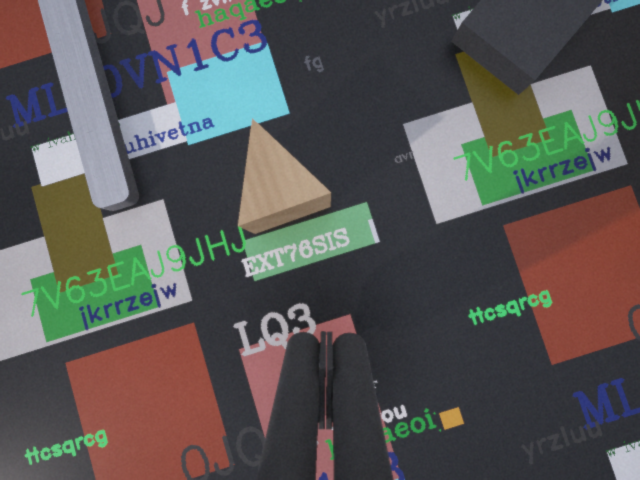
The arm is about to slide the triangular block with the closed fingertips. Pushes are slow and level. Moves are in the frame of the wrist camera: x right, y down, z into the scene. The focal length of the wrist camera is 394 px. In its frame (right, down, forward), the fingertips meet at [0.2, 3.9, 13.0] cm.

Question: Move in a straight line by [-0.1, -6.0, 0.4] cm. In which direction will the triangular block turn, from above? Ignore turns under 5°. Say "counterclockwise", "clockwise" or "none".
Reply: counterclockwise

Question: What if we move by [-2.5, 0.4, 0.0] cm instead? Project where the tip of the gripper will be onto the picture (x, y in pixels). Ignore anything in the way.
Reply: [248, 369]

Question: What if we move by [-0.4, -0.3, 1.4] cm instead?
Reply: [313, 338]
